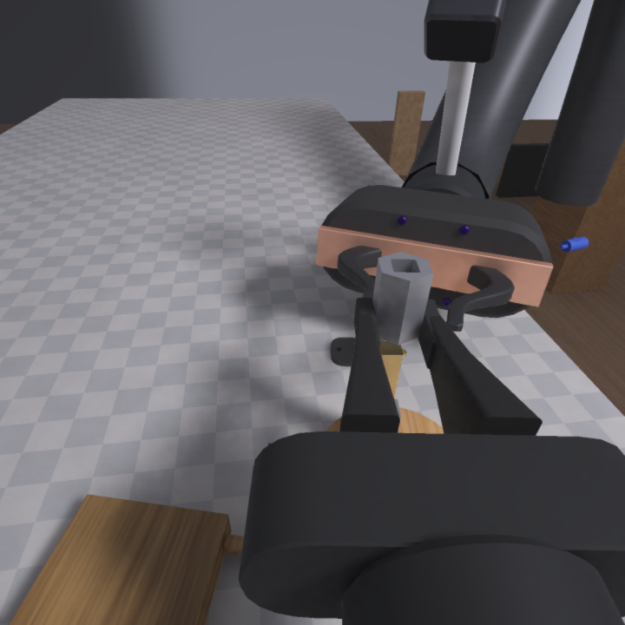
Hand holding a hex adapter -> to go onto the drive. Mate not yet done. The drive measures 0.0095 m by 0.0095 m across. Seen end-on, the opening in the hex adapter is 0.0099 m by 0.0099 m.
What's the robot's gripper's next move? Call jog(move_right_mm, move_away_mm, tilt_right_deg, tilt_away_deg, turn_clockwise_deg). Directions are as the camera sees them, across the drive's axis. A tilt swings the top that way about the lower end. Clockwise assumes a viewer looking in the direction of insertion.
jog(0.0, 0.0, 0, 0, 0)
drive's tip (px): (390, 347)
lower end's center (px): (394, 328)
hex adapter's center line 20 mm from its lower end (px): (401, 288)
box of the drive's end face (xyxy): [378, 340, 403, 355]
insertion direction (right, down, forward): [-0.02, 0.81, 0.59]
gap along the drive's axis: 10.5 mm
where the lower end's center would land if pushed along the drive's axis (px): (390, 347)
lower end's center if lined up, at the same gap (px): (394, 328)
